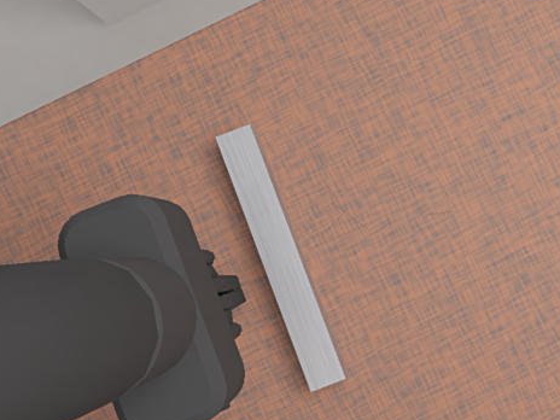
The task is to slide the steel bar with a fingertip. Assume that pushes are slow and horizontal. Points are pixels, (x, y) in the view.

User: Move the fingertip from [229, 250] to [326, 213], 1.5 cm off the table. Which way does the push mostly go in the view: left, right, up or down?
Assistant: right

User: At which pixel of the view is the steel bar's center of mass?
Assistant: [282, 256]

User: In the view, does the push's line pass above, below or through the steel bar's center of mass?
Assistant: Above it

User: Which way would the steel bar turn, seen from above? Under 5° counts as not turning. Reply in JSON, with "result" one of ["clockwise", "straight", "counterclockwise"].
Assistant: {"result": "clockwise"}
